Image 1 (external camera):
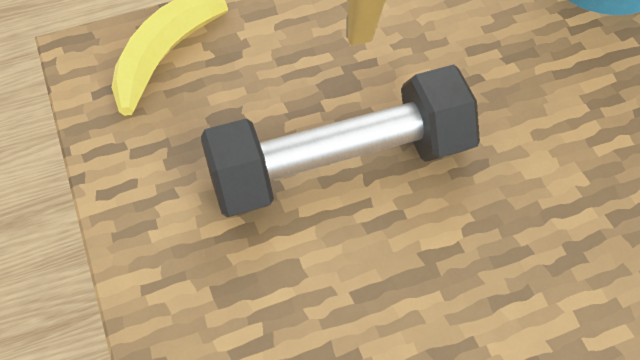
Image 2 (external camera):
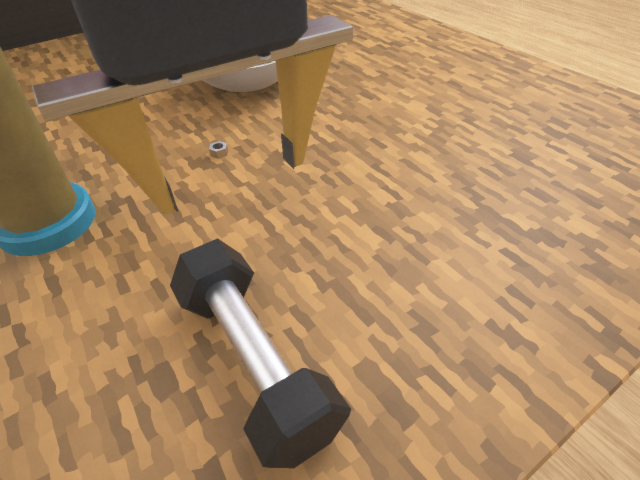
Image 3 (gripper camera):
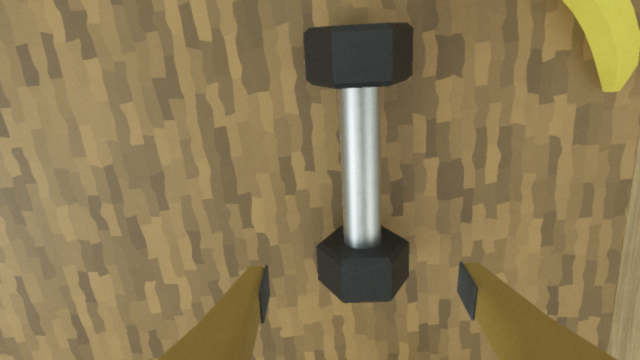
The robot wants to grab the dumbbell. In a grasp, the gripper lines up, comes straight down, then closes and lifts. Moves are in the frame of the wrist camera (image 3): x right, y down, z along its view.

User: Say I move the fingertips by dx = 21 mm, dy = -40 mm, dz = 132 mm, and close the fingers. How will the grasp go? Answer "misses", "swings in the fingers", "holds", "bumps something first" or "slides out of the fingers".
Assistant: holds
